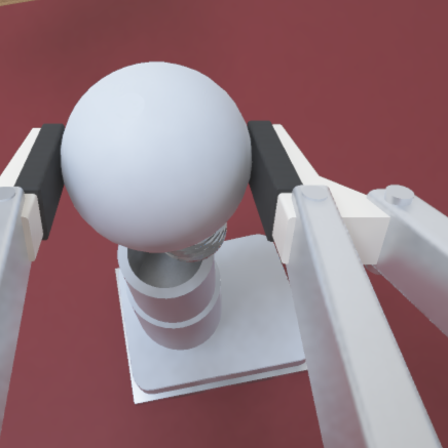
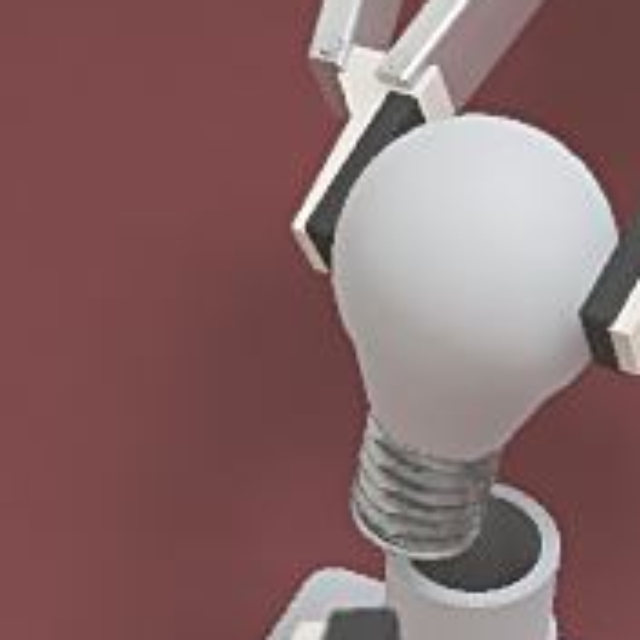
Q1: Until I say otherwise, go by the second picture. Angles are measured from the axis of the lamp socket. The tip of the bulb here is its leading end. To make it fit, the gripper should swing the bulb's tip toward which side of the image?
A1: Right
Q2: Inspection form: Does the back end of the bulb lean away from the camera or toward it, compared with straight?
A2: The back end leans 4° away from the camera.
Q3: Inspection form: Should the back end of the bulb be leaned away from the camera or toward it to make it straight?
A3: The back end should be leaned 4° toward the camera.
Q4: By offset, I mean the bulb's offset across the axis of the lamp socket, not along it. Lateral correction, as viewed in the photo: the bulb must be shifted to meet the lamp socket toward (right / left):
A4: Right
